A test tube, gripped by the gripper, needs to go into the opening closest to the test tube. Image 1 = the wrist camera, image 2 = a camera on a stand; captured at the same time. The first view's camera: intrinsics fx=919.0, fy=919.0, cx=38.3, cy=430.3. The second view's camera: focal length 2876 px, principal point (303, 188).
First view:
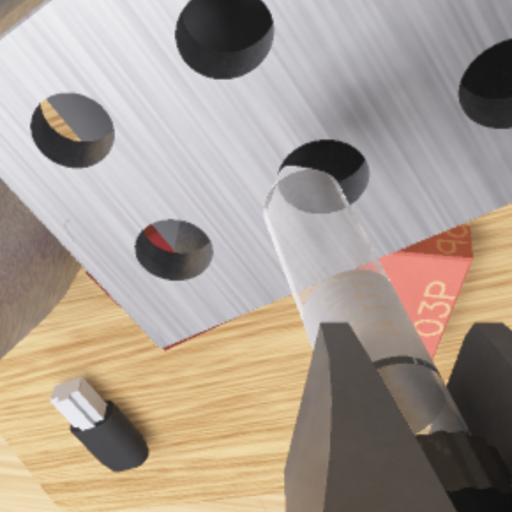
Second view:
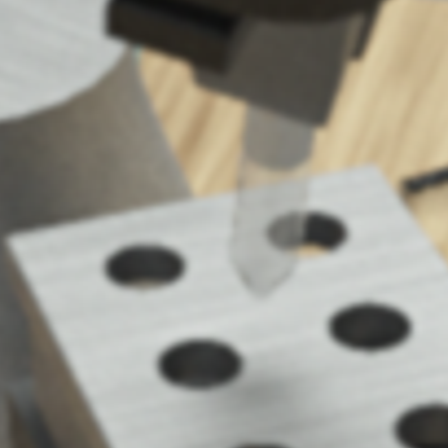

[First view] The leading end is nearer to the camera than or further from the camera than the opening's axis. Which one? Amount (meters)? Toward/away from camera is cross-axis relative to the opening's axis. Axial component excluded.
0.0075 m nearer
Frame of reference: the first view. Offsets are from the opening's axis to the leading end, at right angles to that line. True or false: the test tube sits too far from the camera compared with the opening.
False
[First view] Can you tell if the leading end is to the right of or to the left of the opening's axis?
left
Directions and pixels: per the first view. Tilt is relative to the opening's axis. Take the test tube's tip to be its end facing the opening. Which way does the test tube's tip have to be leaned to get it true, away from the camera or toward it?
Toward
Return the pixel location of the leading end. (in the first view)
(288, 174)
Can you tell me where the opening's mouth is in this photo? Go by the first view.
(322, 177)
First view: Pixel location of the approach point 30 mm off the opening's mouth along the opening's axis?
(315, 331)
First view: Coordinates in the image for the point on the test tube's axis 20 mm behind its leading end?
(325, 256)
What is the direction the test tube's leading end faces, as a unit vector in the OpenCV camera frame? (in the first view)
[0.00, -0.66, 0.75]
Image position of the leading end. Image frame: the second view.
(259, 294)
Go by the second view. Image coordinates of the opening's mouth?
(199, 364)
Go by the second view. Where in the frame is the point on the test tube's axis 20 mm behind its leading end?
(271, 197)
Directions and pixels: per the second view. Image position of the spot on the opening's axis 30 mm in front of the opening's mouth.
(195, 179)
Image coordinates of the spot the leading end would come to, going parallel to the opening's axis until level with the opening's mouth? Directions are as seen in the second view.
(260, 351)
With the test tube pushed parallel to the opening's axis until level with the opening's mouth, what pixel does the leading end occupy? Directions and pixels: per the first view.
(292, 130)
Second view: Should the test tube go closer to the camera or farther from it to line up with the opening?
Closer
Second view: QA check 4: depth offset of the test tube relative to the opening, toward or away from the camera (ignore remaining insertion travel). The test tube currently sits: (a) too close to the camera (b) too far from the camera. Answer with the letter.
b
